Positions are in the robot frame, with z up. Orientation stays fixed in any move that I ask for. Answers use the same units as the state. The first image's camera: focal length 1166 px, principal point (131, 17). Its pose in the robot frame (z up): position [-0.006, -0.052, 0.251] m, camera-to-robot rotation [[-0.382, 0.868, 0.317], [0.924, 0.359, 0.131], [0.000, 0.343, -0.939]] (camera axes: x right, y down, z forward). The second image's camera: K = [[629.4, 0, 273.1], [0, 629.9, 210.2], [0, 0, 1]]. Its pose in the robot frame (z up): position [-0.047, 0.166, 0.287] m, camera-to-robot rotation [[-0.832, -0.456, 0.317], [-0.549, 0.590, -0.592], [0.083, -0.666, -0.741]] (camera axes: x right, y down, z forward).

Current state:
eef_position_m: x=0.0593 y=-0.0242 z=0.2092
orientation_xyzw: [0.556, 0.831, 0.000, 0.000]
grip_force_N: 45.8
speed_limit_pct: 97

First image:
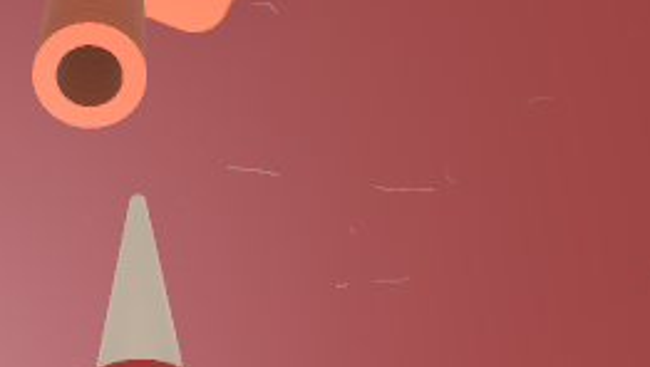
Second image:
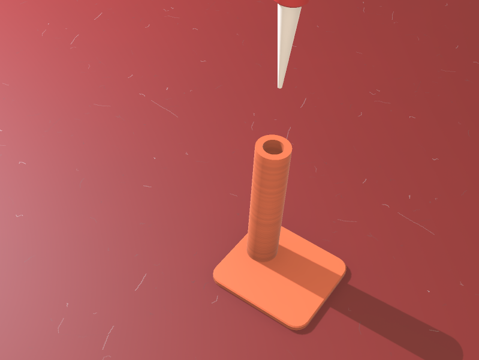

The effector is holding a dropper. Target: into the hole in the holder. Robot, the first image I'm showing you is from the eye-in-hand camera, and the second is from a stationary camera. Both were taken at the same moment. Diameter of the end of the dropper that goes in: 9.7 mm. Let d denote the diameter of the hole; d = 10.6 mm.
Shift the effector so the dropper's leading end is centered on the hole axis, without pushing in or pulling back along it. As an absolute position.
x=0.0627 y=-0.0308 z=0.2092

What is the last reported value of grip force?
45.8 N
